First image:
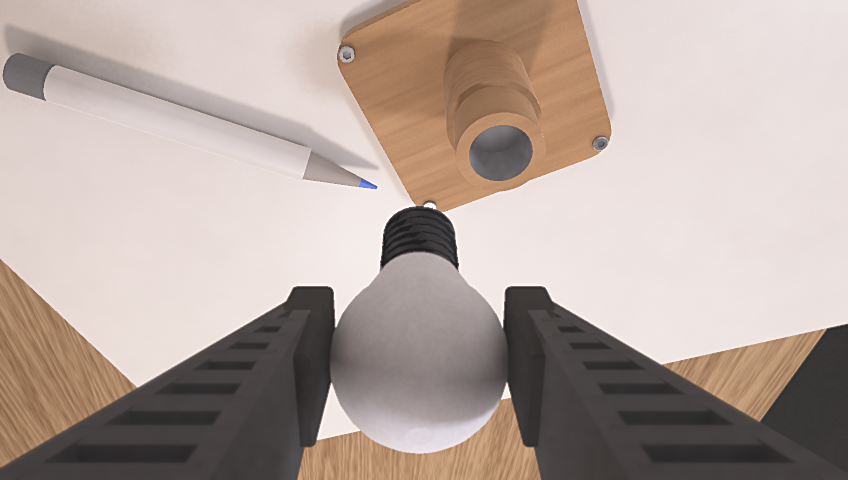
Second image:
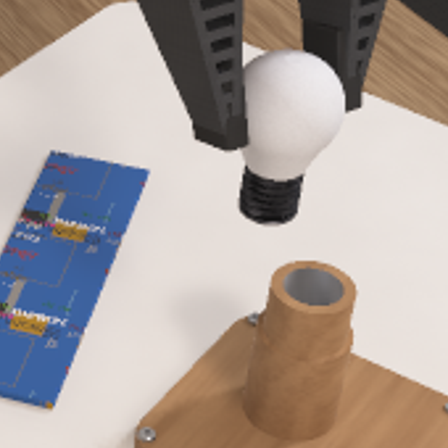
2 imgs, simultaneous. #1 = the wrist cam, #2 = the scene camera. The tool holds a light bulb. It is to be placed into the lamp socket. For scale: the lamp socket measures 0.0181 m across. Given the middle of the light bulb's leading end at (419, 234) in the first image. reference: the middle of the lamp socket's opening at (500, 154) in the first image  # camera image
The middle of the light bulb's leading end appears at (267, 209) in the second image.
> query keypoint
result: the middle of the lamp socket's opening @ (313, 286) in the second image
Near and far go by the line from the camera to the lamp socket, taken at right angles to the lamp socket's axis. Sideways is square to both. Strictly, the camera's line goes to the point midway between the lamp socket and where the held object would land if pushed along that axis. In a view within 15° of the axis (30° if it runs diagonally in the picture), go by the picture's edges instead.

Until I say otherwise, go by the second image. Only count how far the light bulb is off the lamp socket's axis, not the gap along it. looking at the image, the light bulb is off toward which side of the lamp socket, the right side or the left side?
the left side
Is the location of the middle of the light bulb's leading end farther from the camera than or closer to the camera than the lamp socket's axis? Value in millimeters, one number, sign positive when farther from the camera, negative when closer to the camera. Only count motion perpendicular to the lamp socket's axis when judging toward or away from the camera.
-16
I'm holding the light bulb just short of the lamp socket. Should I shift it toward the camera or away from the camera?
I should shift it away from the camera.
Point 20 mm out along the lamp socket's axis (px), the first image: (509, 192)
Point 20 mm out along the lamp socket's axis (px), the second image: (323, 236)
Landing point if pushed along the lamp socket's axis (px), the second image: (250, 308)
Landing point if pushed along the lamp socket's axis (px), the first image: (419, 151)
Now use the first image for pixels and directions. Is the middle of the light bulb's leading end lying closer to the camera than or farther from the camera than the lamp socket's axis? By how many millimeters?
4 mm closer
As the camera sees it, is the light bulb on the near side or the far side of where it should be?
the near side
